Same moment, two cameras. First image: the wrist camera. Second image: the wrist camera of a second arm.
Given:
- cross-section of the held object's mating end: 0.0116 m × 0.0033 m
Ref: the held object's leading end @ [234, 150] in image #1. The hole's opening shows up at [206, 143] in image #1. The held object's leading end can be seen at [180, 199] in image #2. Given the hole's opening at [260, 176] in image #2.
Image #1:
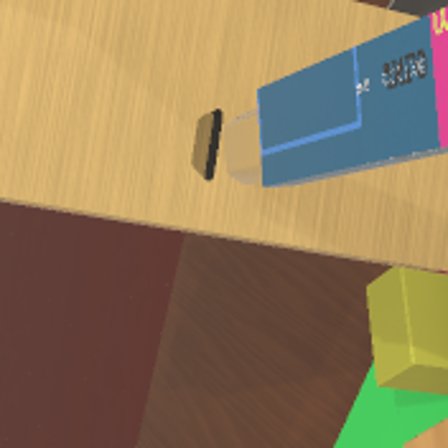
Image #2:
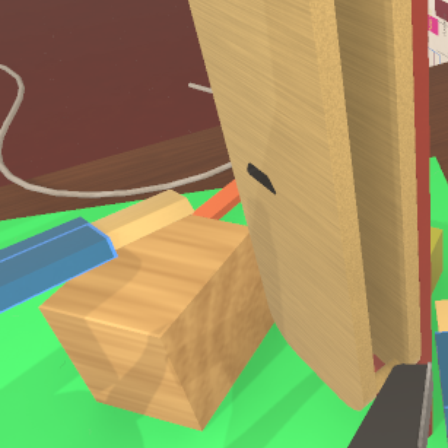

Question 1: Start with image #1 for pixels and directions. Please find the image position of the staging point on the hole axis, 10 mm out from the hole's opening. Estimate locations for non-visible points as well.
[228, 141]
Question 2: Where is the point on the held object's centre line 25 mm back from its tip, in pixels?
[295, 130]
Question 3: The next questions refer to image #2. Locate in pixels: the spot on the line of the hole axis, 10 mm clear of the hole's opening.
[220, 195]
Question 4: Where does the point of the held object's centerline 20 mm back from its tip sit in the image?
[81, 243]
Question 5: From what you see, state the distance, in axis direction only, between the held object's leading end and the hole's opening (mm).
17.7
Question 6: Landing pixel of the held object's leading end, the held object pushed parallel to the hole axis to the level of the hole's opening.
[253, 166]
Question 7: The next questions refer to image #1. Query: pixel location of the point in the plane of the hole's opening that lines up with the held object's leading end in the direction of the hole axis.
[194, 153]
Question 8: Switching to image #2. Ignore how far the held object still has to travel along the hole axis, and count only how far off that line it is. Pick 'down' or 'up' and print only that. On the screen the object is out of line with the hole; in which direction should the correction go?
down
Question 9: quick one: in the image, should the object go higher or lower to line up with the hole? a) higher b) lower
b
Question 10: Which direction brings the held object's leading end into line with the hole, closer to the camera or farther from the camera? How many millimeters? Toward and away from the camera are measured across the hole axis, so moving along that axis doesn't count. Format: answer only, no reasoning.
0.5 mm closer
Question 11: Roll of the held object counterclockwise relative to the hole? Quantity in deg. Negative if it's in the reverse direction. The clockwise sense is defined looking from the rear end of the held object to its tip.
11
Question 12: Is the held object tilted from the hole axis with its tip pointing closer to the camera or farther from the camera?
Farther
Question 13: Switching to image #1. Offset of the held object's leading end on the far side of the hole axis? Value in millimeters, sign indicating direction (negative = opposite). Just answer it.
-2.5
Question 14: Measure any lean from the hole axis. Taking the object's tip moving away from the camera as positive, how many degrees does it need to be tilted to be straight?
-2°
